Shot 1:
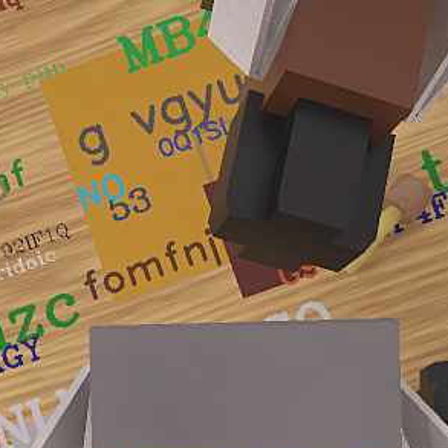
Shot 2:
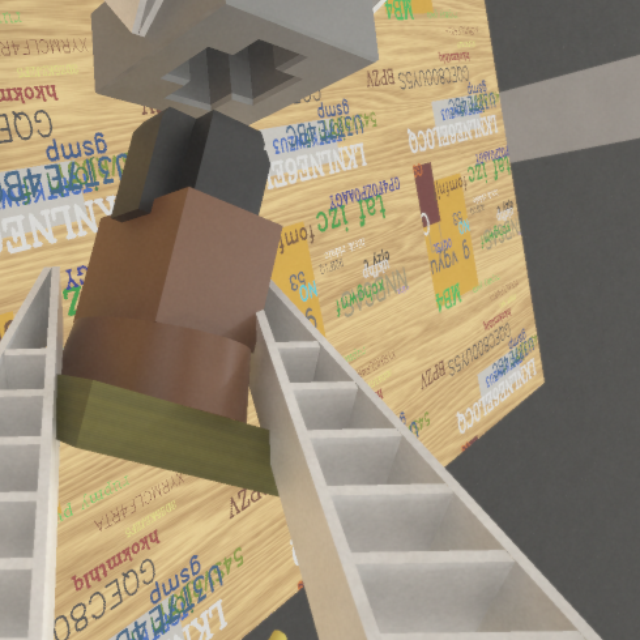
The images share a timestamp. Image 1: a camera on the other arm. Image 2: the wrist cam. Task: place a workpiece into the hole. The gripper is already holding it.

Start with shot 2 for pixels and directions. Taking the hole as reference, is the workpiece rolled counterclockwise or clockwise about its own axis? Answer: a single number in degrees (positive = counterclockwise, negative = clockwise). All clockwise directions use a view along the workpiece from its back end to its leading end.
10
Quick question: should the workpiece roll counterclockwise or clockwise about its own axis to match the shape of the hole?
Clockwise
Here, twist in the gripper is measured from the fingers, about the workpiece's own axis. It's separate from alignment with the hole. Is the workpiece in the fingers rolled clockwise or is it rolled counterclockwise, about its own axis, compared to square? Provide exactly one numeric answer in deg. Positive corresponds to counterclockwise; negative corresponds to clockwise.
-25
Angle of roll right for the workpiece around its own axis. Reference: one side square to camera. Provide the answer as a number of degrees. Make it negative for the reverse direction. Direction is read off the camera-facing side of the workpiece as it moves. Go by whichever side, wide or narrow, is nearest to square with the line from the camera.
28
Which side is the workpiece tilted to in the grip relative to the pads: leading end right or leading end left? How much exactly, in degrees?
Right, 16°
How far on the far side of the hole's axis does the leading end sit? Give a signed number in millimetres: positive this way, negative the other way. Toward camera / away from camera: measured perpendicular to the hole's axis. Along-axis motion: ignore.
-6
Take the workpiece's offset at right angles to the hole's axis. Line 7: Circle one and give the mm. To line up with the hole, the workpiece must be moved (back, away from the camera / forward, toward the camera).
Back, away from the camera, 6 mm
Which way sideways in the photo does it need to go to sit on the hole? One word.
right
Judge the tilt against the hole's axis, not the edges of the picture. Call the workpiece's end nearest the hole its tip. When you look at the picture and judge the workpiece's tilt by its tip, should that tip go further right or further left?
The tip should go further left.
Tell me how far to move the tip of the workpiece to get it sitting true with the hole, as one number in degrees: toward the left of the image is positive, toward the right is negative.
17°
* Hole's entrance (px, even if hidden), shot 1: (234, 332)
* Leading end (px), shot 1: (286, 244)
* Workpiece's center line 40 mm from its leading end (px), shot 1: (328, 41)
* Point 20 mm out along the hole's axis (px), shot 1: (231, 217)
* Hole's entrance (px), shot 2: (232, 78)
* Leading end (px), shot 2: (204, 136)
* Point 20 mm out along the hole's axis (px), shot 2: (240, 164)
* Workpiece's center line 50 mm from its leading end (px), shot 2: (147, 364)
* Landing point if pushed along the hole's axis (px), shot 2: (199, 70)
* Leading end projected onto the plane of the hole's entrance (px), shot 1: (288, 331)
